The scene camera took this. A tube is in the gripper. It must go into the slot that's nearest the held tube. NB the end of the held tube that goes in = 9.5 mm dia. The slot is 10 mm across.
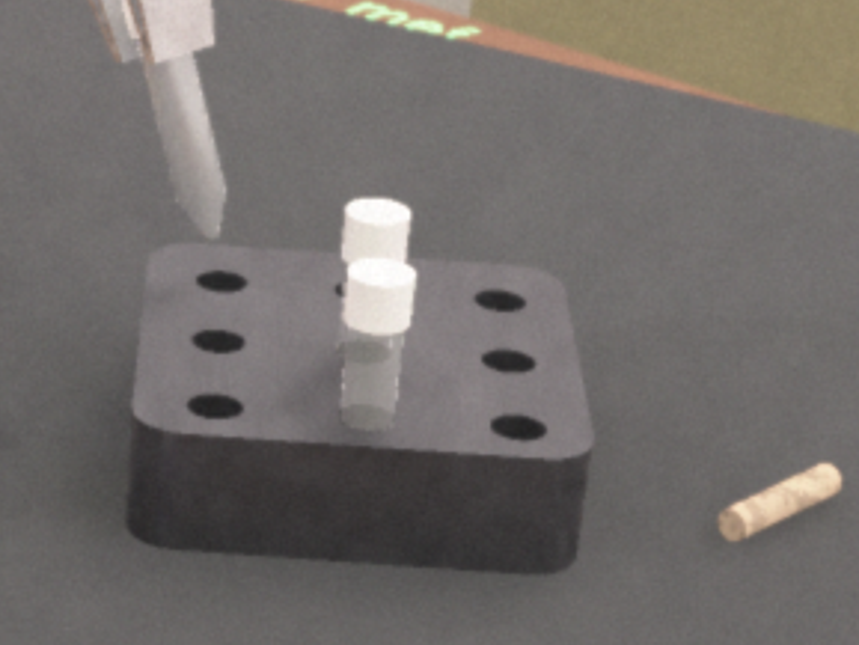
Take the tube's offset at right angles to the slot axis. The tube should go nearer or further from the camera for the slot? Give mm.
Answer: Nearer, 3 mm.

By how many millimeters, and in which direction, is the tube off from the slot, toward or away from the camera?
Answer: 3 mm away from the camera

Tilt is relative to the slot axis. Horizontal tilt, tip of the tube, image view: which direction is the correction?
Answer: Left

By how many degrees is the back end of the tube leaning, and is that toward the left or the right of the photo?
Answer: 18°, toward the left.

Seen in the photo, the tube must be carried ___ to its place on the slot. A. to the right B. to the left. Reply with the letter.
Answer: A

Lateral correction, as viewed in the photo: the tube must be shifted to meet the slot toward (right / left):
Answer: Right

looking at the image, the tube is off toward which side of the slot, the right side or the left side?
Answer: the left side

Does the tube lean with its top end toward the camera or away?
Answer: away

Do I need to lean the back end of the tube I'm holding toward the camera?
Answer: Yes.
